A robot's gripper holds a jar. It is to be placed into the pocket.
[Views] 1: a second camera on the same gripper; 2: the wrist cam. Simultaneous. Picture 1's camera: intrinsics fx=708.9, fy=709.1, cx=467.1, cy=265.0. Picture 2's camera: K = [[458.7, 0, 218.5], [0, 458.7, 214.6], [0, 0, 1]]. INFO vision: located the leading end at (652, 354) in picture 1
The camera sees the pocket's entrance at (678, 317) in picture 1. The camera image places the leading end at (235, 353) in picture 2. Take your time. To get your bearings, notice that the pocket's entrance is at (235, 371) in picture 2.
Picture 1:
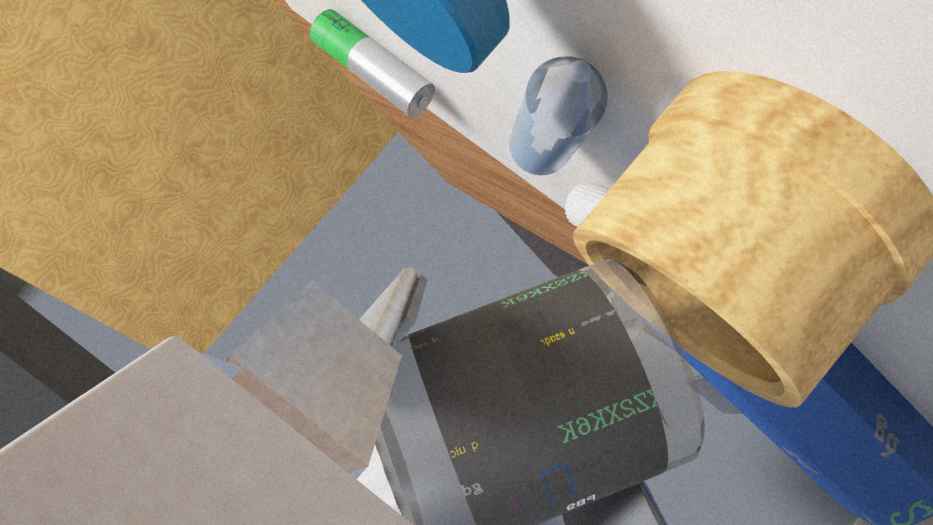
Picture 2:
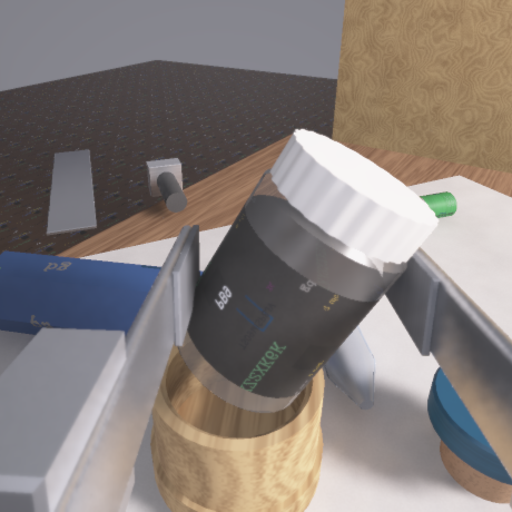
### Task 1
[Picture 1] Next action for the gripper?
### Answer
Swing the jar's back end 27° to the right and 10° away from the viewer, pivoting on its leading end. Move the jar 0.8 mm to the left and 2.0 mm away from the viewer. Then guide it straight in.
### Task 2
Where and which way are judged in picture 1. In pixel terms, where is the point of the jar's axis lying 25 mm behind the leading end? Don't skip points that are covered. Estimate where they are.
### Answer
(545, 397)
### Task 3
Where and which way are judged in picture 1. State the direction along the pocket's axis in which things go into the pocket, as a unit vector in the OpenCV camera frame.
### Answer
[0.65, -0.76, 0.06]
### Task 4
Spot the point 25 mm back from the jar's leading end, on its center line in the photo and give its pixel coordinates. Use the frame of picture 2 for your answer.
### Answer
(274, 299)
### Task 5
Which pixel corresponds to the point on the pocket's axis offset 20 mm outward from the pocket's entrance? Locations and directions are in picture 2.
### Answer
(235, 325)
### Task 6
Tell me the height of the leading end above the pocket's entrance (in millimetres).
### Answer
10.2
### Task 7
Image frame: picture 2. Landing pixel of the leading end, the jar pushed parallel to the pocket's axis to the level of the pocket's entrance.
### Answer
(235, 376)
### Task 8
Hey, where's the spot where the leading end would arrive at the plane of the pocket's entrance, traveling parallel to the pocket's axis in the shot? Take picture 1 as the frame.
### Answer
(682, 318)
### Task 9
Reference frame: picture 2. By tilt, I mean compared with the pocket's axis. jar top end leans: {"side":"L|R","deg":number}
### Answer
{"side":"R","deg":29}
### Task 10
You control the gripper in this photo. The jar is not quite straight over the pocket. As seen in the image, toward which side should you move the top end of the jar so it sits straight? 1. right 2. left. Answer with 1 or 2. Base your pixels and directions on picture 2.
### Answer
2
